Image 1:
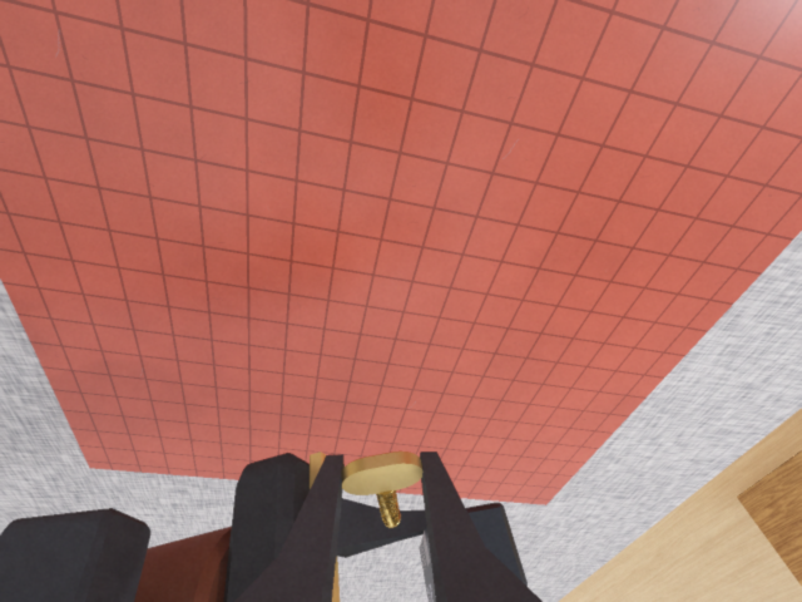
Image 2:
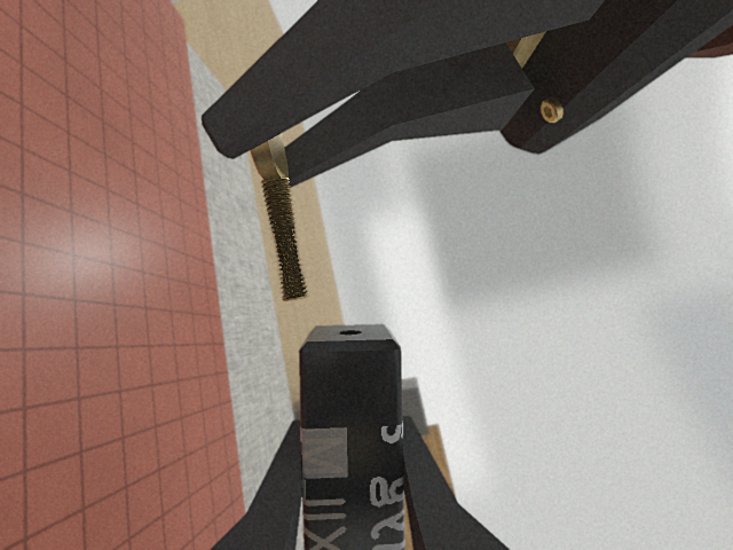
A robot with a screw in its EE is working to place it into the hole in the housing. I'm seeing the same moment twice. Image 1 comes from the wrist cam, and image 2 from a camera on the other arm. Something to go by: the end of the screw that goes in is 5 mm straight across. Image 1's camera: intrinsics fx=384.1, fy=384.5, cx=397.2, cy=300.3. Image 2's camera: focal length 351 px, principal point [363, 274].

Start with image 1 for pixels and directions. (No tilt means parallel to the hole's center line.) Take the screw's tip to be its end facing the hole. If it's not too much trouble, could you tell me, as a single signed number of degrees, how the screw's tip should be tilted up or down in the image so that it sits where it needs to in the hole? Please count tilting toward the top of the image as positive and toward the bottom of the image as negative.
+7°
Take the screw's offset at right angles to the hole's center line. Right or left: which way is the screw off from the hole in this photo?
It's off to the left.
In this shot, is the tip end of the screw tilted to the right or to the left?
It's tilted to the right.
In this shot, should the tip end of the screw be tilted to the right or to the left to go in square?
It should be tilted to the left.
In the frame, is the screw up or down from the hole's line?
It's up from the line in the frame.
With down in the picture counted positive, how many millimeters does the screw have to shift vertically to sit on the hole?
5.8 mm
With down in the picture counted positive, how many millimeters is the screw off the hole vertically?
-5.8 mm
